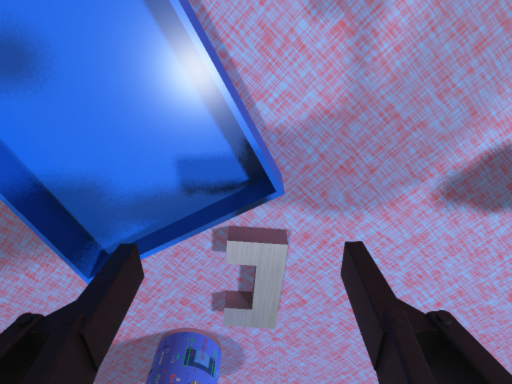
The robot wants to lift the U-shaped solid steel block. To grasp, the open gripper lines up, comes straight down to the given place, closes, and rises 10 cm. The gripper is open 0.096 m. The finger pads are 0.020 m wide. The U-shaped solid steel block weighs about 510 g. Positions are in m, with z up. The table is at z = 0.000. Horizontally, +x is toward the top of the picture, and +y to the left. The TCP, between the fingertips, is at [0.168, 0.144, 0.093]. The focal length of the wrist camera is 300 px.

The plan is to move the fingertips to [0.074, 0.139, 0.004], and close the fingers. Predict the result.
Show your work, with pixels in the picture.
Open fingertips: [201, 277] and [309, 276]
Their height above the table: 0.004 m
Way in: clear.
The fingers overlap it by 0.017 m from their tips.
Width at the pads: 0.022 m
Once gripped, the pads press on it head-on.
Weight: about 510 g
Center of mass: [258, 280], 0.008 m horizontally from the middle of where it's gripped
The pads can hold that.
Answer: It's held firmly, and lifts cleanly.
